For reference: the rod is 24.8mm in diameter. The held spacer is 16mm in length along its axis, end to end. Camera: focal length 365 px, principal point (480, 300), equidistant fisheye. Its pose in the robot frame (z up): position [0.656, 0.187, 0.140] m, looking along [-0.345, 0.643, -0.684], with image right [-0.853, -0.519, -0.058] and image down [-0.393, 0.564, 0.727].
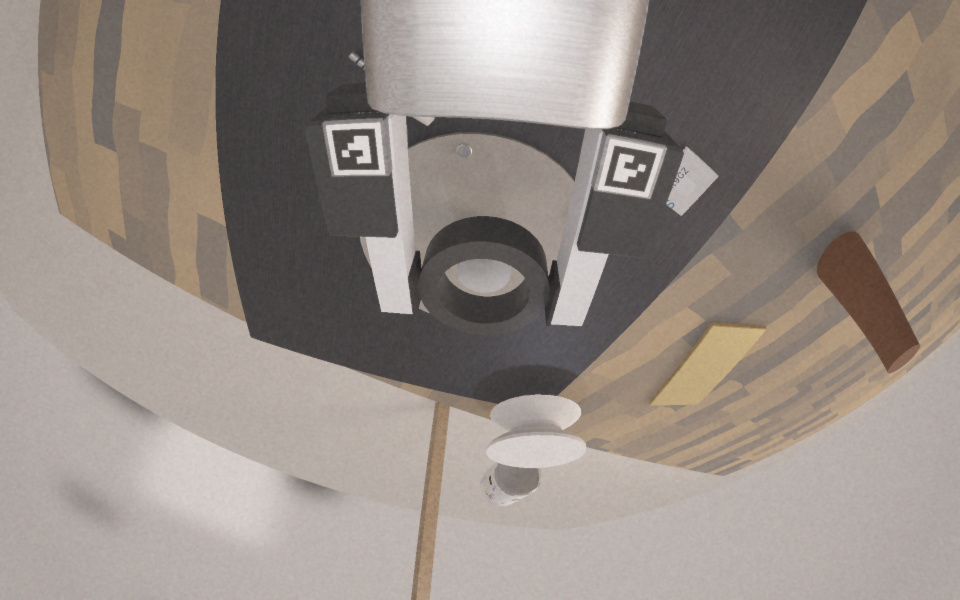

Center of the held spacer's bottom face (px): (485, 266)
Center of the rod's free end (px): (483, 273)
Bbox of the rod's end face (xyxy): [456, 252, 510, 292]
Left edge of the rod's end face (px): (456, 271)
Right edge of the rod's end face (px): (510, 275)
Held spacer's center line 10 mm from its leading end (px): (484, 283)
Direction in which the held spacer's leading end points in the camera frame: [0.06, -0.73, 0.68]
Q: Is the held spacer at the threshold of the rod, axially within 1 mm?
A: No
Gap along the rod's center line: 11.1 mm
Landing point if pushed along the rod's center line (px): (486, 249)
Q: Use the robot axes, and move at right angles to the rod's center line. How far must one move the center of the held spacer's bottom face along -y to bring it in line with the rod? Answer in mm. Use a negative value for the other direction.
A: -12.7
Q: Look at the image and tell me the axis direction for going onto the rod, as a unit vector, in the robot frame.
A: [0.00, 0.00, -1.00]
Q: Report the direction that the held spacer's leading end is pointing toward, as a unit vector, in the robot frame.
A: [0.00, 0.00, -1.00]
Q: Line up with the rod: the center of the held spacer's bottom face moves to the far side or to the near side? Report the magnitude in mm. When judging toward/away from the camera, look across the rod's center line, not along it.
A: Far side, 14.2 mm
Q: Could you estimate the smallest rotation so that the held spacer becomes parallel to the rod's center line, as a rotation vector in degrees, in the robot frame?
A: [0, 0, 0]
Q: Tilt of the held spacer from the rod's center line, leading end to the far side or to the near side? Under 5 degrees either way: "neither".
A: neither
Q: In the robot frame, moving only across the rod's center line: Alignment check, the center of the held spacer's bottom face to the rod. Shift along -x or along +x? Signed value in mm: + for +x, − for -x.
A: -6.3
